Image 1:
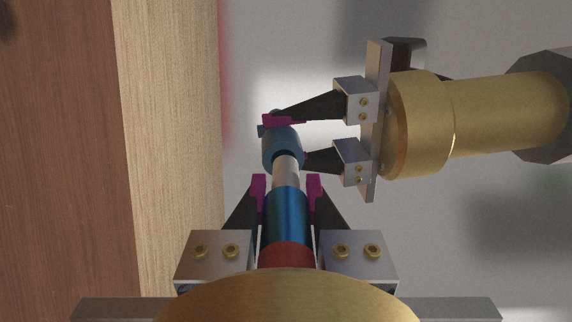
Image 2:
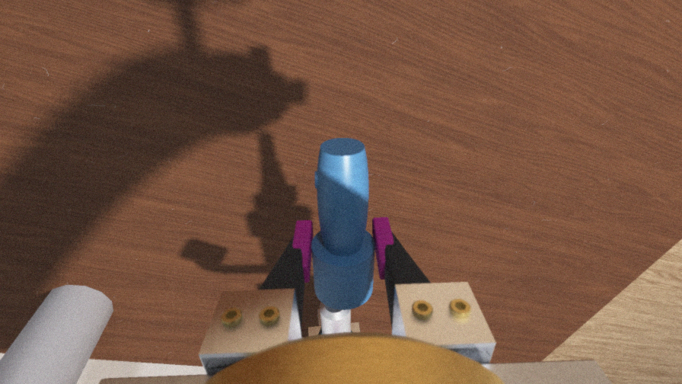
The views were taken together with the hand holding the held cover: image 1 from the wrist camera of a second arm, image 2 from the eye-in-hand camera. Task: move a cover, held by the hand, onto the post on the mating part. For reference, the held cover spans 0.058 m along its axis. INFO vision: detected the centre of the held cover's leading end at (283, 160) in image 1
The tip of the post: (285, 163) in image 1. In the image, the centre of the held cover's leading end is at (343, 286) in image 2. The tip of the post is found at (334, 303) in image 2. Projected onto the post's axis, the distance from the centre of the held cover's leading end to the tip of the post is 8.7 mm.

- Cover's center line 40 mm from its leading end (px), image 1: (278, 128)
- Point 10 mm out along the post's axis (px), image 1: (285, 152)
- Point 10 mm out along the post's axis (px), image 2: (333, 287)
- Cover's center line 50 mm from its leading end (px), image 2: (342, 169)
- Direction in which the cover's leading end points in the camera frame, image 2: [0.01, 0.85, 0.53]
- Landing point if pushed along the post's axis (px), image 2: (344, 300)
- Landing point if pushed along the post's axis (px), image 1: (283, 170)
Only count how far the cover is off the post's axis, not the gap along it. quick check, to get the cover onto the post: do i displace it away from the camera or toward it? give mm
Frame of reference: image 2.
toward the camera, 1.2 mm
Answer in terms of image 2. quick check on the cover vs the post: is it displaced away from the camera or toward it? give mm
away from the camera, 1.2 mm
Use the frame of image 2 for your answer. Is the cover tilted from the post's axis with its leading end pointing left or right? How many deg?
Left, 1 degree
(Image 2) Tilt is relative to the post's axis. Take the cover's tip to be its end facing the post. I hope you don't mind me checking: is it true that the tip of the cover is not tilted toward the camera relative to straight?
No
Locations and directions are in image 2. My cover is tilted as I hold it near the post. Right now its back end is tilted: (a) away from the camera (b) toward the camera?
a
